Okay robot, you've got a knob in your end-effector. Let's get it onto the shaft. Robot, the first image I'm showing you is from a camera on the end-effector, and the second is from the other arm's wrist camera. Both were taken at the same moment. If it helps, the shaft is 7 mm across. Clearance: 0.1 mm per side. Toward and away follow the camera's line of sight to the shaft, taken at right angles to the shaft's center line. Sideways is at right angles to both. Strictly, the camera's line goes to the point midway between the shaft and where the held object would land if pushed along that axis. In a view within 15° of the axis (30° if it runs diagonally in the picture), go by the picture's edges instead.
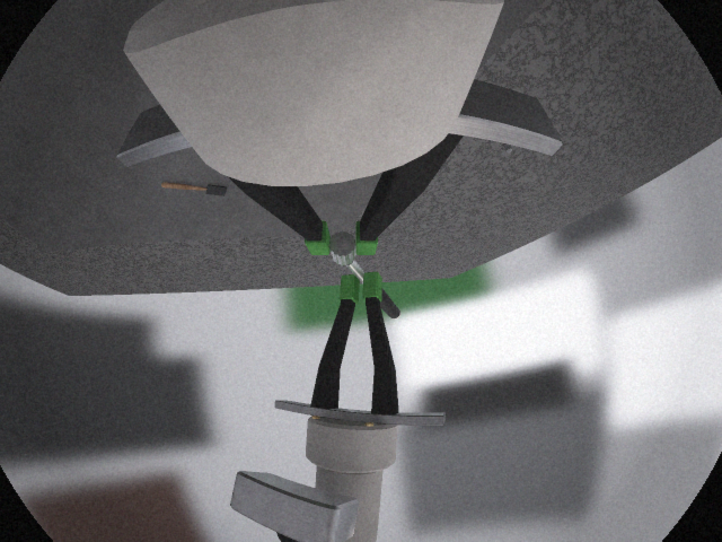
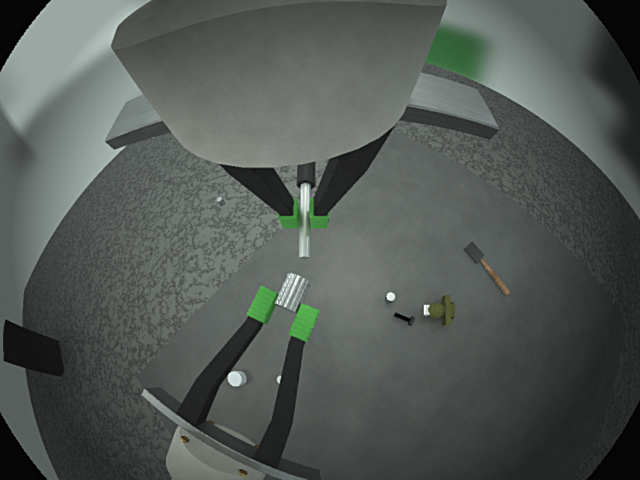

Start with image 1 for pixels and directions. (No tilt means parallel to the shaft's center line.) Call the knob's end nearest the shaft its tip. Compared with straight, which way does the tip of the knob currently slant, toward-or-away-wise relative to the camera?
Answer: Away from the camera
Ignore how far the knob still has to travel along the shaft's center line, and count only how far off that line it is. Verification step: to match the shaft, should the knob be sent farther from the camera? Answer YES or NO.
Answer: YES
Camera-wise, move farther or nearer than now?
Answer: Farther
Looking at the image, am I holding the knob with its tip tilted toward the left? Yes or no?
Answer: Yes
